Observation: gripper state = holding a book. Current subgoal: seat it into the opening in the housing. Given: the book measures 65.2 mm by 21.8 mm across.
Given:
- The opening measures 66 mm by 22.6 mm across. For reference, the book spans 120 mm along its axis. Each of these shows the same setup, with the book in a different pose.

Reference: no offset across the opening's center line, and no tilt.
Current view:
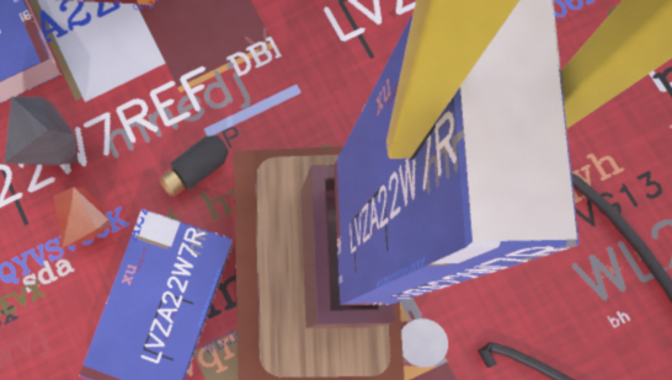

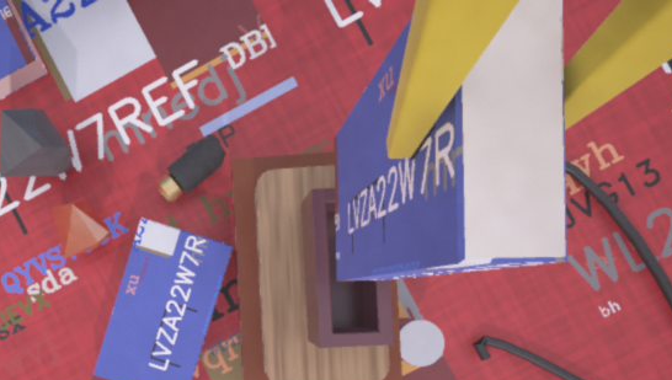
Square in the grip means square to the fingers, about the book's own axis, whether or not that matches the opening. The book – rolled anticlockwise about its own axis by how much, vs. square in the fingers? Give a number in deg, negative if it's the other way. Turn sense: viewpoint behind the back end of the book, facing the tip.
0
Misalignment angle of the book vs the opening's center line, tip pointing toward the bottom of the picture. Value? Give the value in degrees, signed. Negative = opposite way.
0
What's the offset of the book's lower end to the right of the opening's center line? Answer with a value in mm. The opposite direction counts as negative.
-2

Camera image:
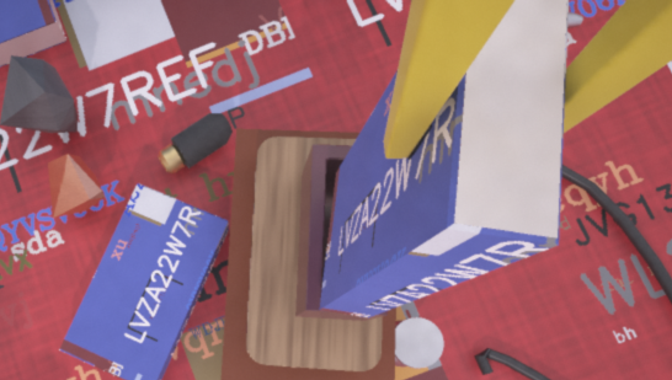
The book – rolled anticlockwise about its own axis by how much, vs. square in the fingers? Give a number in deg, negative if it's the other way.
-10
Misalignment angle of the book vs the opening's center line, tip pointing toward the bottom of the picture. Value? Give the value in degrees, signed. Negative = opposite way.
3

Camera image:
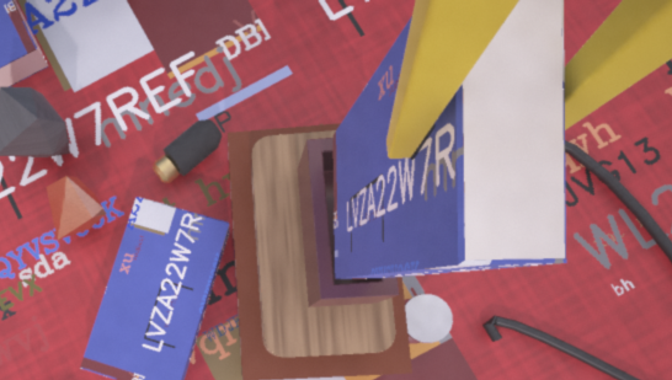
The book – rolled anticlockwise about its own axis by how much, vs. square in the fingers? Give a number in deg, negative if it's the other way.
0
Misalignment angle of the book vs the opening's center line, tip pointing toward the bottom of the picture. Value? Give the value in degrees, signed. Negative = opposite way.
-7
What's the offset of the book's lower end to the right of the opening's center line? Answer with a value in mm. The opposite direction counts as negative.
0

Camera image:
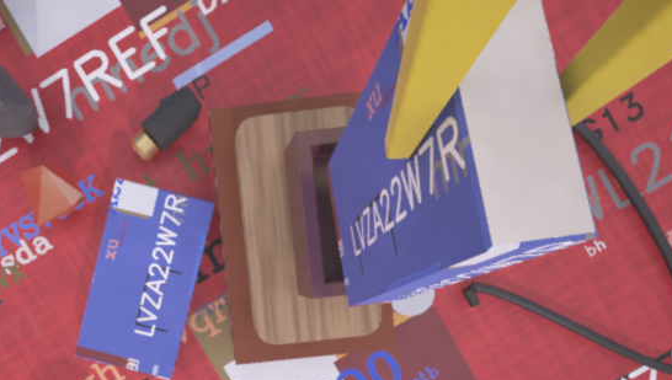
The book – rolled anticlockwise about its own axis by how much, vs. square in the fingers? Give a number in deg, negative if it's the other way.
7
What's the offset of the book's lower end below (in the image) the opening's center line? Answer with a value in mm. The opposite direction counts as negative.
12

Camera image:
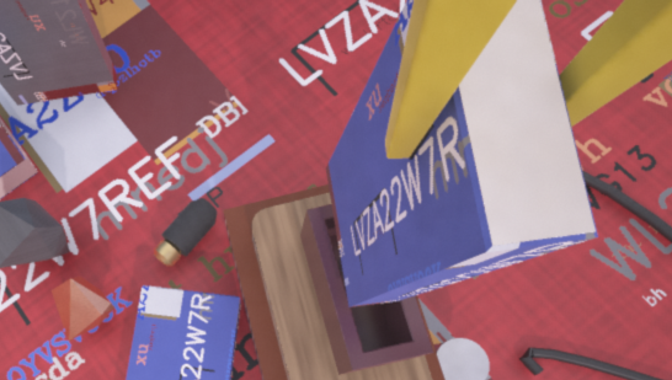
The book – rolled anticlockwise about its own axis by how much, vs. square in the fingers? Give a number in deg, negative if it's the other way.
7
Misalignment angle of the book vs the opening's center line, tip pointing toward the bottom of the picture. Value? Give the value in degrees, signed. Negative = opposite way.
-6
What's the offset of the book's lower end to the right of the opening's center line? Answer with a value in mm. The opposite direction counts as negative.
-4
